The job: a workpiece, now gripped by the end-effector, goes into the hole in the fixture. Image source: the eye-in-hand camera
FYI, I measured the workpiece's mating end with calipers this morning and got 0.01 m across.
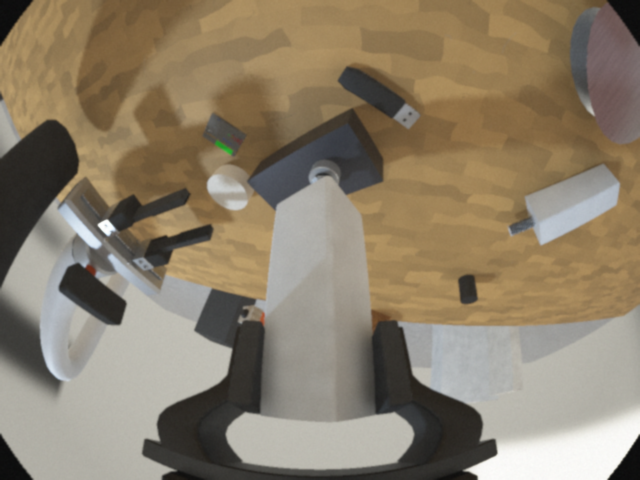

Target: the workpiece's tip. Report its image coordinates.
(319, 182)
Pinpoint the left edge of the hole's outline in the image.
(314, 177)
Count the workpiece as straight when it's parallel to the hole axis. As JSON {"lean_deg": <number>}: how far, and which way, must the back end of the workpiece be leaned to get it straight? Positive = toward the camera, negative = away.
{"lean_deg": -5.1}
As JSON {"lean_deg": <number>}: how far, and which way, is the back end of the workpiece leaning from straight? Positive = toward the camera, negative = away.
{"lean_deg": 5.1}
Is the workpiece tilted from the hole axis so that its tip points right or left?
Left
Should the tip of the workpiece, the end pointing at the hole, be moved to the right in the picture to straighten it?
Yes
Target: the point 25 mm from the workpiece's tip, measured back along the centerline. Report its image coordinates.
(319, 213)
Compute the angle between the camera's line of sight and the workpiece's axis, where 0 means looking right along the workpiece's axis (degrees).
35.3
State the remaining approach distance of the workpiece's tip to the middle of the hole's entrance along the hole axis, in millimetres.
3.0 mm
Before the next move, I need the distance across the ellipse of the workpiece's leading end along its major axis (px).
17
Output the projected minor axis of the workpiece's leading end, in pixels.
14
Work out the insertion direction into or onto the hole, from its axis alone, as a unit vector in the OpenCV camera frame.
[0.20, -0.77, 0.61]
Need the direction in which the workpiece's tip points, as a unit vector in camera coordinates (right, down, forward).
[0.00, -0.76, 0.65]
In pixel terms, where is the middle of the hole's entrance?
(323, 180)
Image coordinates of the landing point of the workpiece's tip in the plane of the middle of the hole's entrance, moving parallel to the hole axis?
(321, 179)
